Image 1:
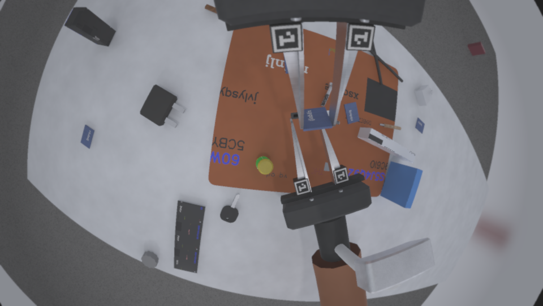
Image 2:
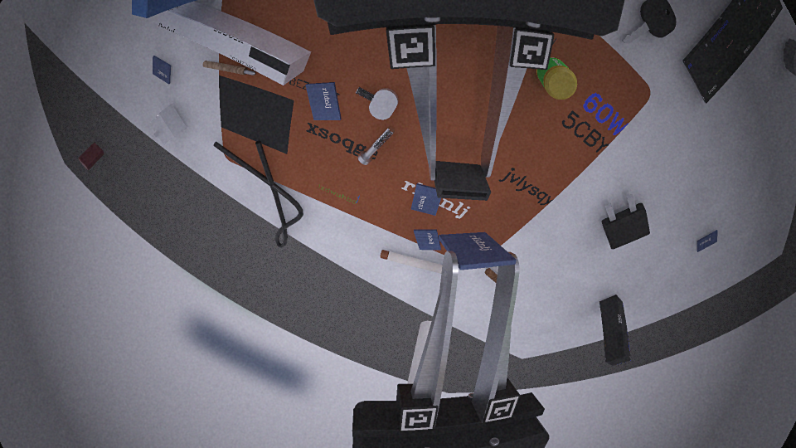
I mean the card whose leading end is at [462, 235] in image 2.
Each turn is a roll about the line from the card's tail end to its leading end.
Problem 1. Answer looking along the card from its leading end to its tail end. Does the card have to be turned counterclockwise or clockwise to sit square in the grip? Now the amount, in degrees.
4° counterclockwise
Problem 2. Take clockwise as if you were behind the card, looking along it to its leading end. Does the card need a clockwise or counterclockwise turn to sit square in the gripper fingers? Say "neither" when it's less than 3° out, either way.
clockwise
